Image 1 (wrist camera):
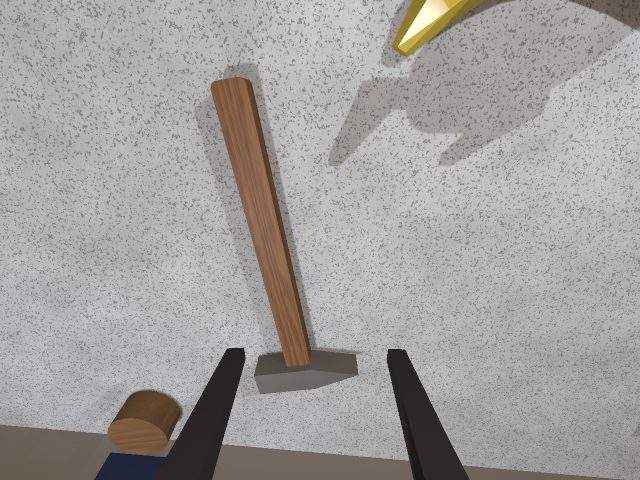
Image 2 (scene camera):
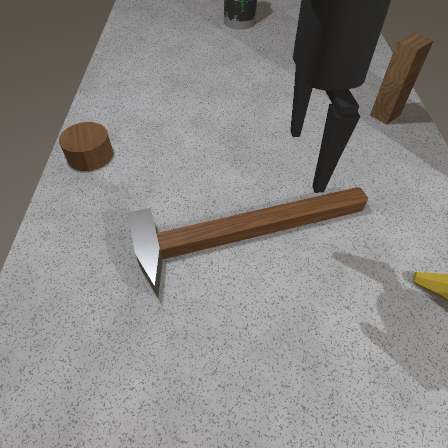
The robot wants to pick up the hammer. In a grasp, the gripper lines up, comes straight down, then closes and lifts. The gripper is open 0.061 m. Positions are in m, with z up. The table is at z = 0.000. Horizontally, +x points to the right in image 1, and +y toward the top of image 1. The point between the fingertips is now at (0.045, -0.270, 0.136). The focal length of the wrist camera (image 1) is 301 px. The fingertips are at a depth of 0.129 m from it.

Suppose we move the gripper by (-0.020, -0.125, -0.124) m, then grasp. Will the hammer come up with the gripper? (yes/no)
yes

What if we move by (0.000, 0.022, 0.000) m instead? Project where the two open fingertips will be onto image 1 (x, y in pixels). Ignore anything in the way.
(239, 311) and (392, 312)

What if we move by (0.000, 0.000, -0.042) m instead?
(262, 295) and (372, 296)
